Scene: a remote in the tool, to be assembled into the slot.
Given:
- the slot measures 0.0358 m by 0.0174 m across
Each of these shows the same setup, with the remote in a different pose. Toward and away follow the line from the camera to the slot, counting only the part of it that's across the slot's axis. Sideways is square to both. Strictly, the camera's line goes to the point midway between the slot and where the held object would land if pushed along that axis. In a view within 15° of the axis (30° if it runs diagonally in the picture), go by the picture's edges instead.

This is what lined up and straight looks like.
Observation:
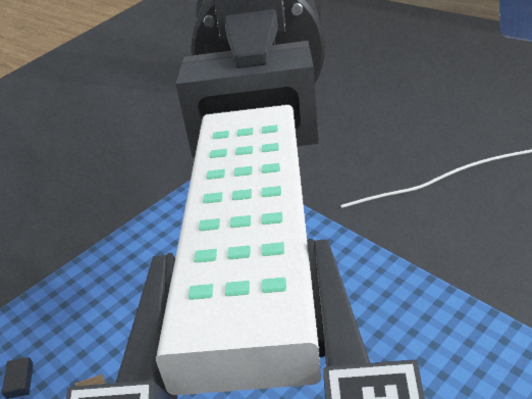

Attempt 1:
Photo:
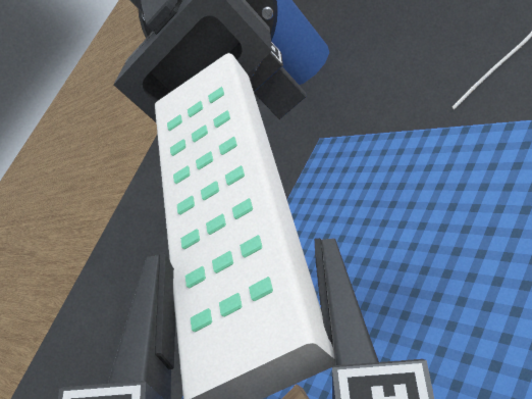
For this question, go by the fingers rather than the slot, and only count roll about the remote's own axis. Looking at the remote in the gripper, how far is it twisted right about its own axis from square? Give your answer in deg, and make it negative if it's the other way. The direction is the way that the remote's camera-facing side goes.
-24

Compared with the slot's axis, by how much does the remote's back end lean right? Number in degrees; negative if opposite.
12

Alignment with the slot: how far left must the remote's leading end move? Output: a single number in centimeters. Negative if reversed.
0.49
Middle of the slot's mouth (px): x=191, y=68
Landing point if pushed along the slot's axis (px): x=203, y=79
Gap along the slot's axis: 1.13 cm

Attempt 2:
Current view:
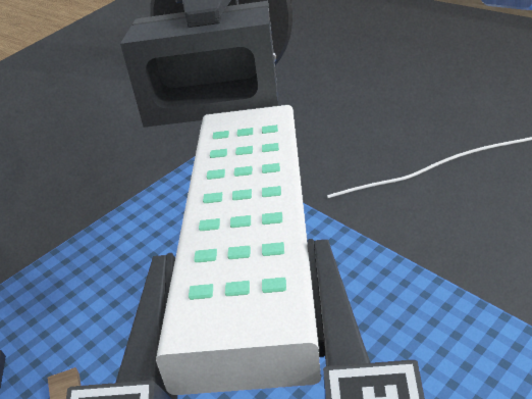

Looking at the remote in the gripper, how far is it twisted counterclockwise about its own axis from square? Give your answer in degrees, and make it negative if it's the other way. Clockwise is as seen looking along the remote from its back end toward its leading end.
0

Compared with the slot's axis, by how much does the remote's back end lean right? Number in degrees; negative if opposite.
0

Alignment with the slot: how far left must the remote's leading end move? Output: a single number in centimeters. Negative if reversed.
1.75
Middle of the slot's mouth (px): x=202, y=78
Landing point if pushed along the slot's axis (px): x=249, y=123
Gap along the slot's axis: 0.27 cm

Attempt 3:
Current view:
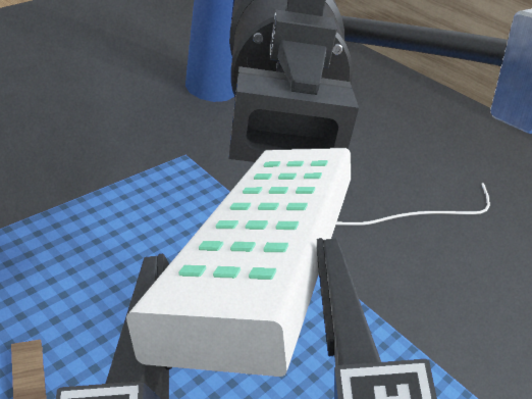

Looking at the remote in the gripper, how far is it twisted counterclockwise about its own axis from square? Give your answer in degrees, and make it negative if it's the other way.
-1

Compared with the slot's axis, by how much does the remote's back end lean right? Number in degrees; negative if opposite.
-13

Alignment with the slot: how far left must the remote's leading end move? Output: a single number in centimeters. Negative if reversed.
0.39
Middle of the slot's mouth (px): x=291, y=134
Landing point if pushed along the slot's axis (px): x=301, y=128
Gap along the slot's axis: 3.07 cm

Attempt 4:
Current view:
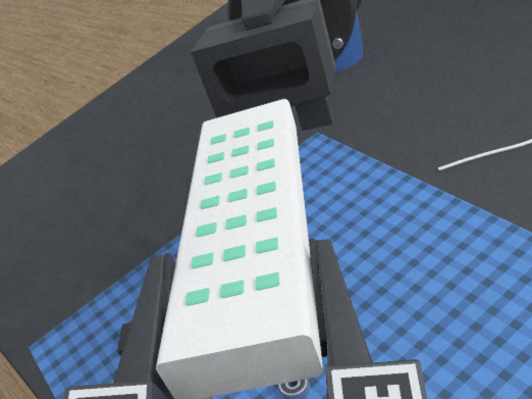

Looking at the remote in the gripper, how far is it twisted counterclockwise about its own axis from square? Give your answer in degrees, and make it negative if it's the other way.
10

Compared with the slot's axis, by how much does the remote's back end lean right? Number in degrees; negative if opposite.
8

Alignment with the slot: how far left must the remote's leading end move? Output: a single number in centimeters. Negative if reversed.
0.35
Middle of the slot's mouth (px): x=260, y=73
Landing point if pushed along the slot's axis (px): x=264, y=86
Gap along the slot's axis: 3.20 cm

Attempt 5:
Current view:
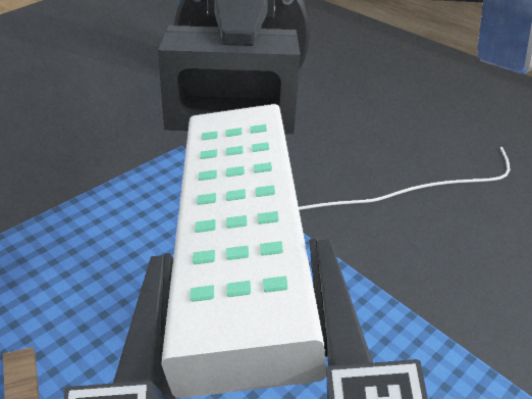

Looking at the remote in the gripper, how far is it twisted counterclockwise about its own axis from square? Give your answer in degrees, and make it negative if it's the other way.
0

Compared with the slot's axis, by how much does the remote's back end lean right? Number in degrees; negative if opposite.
3

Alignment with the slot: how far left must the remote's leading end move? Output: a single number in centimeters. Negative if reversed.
0.36
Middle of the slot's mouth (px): x=229, y=94
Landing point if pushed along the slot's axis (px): x=237, y=114
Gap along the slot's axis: 1.03 cm

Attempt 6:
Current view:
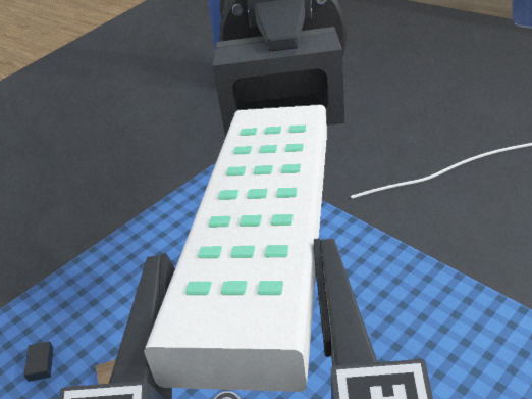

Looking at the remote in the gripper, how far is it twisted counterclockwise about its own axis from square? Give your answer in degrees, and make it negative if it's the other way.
0

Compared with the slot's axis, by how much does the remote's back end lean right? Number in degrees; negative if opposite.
-7

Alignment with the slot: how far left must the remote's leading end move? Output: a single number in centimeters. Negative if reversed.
-0.07
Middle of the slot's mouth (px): x=280, y=95
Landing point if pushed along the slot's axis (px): x=278, y=93
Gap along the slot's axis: 2.66 cm
